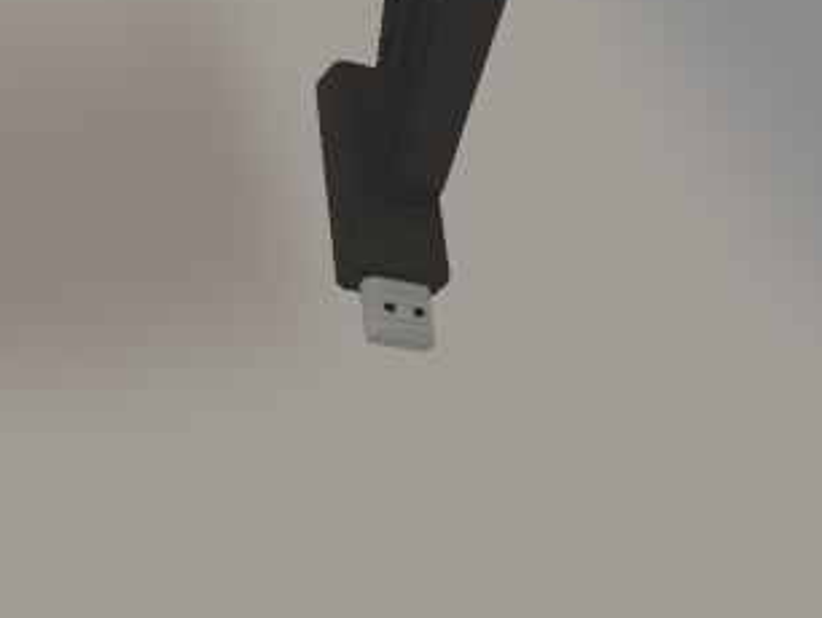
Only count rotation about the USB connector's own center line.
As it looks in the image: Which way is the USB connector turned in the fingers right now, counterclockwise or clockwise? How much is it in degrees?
17° clockwise
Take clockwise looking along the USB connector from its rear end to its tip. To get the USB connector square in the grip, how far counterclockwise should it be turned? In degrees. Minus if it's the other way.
-17
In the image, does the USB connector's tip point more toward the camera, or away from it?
toward
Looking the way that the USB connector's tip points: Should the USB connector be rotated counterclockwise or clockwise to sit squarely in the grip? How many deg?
17° clockwise
